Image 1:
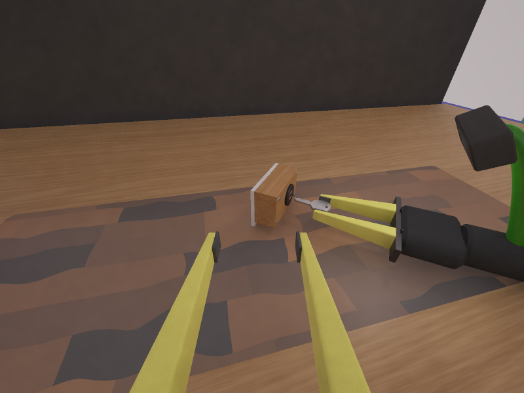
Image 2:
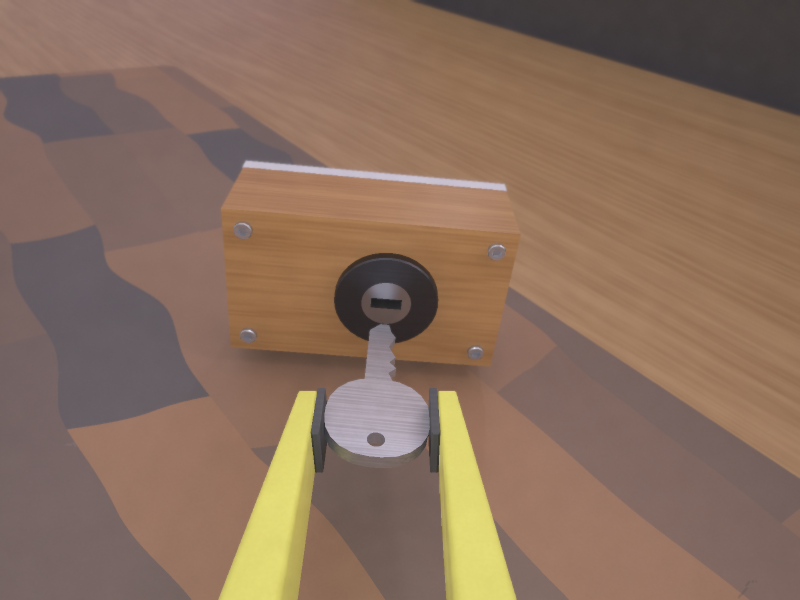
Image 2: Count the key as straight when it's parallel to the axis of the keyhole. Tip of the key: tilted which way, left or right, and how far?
2° to the right
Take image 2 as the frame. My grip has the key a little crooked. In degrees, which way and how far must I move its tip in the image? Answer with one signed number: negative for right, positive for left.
2°
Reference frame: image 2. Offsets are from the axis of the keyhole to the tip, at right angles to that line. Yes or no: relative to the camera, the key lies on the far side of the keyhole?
Yes
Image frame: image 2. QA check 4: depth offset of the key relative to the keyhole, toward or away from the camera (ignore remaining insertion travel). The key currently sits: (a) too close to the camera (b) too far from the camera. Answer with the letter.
b
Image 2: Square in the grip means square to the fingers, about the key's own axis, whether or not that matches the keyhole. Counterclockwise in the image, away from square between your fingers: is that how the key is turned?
No
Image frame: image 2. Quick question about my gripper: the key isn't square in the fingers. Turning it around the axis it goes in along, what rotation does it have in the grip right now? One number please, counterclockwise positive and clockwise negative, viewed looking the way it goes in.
-6°
